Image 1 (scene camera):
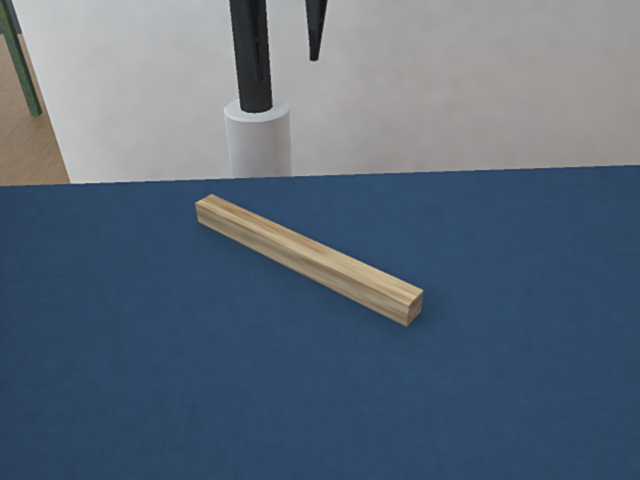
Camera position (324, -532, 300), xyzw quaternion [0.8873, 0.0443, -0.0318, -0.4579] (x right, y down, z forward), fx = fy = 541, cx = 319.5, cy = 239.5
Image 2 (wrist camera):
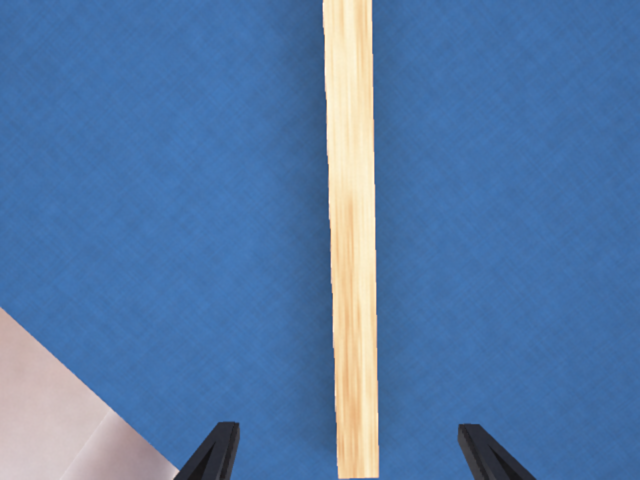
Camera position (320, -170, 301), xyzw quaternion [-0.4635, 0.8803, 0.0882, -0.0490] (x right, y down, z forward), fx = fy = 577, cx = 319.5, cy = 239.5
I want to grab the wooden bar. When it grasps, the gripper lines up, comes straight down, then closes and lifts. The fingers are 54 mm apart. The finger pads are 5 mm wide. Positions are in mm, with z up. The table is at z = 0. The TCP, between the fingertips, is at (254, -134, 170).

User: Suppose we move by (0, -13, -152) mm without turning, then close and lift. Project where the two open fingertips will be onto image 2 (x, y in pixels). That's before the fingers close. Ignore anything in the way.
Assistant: (300, 259) and (407, 260)

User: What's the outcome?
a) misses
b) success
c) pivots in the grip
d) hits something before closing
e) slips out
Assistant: b
